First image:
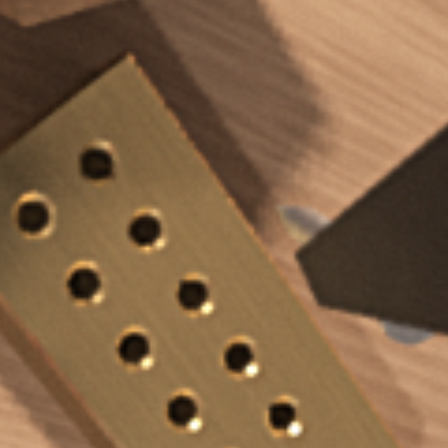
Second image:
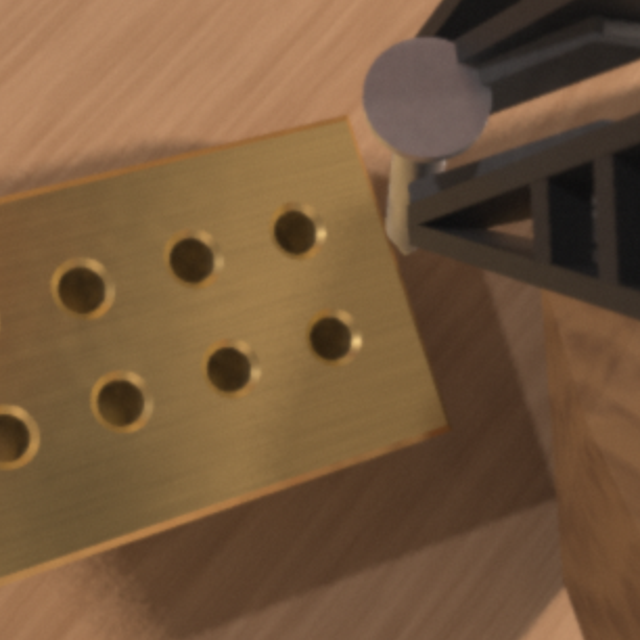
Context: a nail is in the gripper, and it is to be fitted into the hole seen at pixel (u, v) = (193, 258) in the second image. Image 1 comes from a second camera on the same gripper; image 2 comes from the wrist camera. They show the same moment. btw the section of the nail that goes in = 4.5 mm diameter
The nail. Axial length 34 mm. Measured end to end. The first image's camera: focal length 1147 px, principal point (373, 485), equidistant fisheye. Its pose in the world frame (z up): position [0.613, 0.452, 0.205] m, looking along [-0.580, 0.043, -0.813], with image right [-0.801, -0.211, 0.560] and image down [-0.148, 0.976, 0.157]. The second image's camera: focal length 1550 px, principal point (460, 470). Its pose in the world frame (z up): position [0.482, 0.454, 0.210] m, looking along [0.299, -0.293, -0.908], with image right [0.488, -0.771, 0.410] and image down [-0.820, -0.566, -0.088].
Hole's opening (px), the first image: (85, 284)
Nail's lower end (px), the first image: (278, 207)
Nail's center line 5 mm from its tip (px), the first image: (296, 219)
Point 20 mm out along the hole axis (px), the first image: (129, 284)
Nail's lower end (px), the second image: (406, 251)
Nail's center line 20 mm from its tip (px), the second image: (417, 169)
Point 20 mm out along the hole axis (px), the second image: (237, 222)
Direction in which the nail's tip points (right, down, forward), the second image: [-0.08, 0.21, 0.97]
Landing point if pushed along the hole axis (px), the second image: (248, 341)
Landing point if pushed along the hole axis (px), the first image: (125, 224)
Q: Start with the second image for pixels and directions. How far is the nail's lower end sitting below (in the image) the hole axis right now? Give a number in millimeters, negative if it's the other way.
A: 10.2
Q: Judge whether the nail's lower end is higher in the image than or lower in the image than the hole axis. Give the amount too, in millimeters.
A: Lower, 10.2 mm
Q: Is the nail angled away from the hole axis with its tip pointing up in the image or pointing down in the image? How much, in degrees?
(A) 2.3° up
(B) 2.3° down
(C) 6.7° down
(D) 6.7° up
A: C
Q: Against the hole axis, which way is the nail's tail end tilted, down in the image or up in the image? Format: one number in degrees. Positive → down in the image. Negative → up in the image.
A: -6.7
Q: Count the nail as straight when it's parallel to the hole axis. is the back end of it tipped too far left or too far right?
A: left
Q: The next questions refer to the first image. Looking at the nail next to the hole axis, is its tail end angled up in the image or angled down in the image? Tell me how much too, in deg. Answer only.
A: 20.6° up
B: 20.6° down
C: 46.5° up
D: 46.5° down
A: B
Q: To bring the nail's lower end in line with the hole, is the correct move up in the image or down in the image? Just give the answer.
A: Down
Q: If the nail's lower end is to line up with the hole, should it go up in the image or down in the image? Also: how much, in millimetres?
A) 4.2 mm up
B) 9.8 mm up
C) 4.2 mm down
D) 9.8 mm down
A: D
